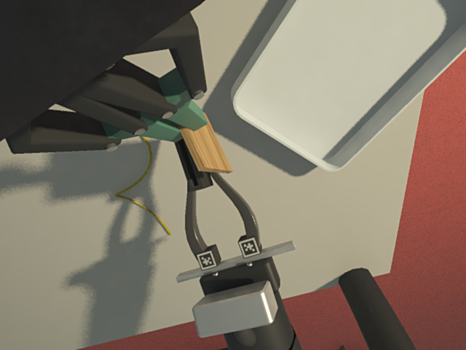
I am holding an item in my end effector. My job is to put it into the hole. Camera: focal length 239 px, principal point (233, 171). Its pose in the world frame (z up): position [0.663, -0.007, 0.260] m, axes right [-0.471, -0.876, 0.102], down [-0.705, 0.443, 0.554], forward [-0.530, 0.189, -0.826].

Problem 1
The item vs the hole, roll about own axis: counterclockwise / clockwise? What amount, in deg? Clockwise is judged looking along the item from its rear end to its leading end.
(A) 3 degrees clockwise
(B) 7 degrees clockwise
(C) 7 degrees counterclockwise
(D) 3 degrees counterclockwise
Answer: C
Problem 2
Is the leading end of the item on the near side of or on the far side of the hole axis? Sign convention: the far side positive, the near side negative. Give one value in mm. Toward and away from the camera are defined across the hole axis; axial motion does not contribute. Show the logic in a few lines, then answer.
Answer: Leading end at (217, 143), hole at (185, 156)
Gap along the axis ≈ 4.0 mm
Pushed straight in, it lands at (218, 143)
Its miss has a component of 29.4 px to the near side
Scale that way ≈ 1.1 px/mm
Offset = 29.4 / 1.1 = 26.7 mm
Final answer: -26.7
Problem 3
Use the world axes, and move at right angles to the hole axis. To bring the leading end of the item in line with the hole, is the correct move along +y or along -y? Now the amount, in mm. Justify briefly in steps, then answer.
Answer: Move toward the bottom of the picture ≈ 16.6 mm, along [-0.61, 0.64, 0.47]
Move to the far side ≈ 26.6 mm, along [0.51, 0.77, -0.39]
y: 16.6 × 0.64 + 26.6 × 0.77 = 31.1 mm
Final answer: +y, 31.1 mm
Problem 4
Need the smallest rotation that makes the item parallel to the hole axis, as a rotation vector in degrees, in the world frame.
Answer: [0, -2, 0]
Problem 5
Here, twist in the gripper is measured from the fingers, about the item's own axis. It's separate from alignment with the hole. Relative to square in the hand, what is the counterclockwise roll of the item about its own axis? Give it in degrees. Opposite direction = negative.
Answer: 0
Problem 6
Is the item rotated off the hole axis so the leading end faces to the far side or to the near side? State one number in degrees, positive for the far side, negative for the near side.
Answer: -1
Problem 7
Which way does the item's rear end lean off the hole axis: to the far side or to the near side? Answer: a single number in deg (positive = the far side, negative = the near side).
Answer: 1
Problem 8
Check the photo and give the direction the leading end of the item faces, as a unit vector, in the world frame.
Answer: [-0.64, 0.01, -0.77]
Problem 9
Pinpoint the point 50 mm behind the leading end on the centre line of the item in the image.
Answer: (194, 131)
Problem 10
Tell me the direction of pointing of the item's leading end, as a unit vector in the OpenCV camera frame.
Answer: [0.22, 0.03, 0.98]
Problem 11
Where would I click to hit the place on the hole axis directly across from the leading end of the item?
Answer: (183, 155)
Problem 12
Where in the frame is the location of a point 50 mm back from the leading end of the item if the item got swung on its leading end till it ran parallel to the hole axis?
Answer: (195, 134)
